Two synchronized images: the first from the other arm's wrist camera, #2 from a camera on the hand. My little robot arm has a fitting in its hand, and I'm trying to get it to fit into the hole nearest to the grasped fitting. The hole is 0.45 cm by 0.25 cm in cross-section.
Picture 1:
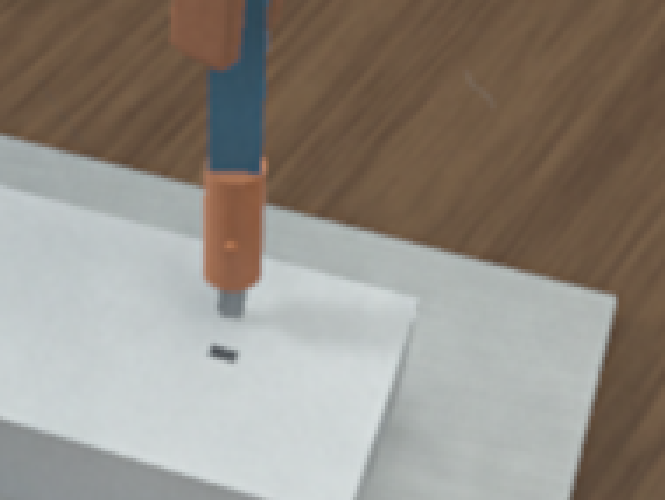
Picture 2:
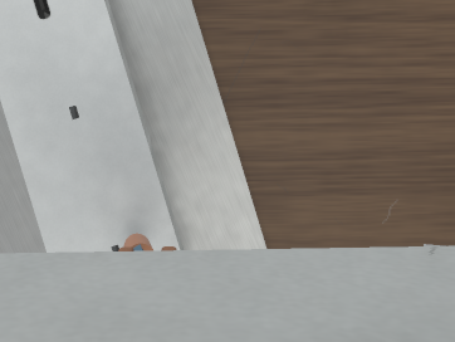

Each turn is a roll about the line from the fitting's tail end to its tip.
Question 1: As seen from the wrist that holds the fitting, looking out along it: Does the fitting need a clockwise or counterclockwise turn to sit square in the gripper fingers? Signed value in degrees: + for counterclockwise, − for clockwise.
-30

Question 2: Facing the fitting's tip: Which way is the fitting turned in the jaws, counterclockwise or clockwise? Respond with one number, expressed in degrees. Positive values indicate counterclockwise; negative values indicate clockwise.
-30
